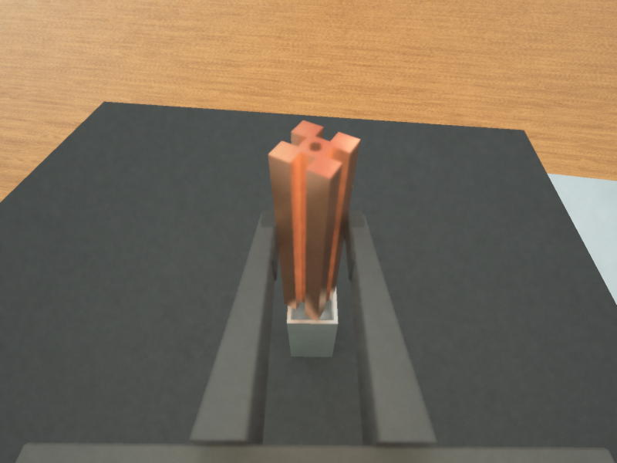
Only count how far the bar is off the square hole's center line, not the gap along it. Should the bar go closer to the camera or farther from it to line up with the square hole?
Closer

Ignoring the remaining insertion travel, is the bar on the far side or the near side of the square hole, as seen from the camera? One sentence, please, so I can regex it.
It is on the far side.

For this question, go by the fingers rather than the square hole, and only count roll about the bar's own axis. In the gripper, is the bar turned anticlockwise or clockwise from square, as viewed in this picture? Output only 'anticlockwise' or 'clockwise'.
clockwise

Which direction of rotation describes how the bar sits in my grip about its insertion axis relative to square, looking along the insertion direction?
Clockwise

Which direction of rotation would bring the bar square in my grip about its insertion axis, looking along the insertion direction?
Counterclockwise

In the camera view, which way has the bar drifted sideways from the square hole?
To the left

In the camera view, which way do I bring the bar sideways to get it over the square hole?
To the right

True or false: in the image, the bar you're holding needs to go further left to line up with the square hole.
False

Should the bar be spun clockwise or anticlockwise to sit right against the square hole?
anticlockwise

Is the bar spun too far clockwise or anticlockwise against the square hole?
clockwise
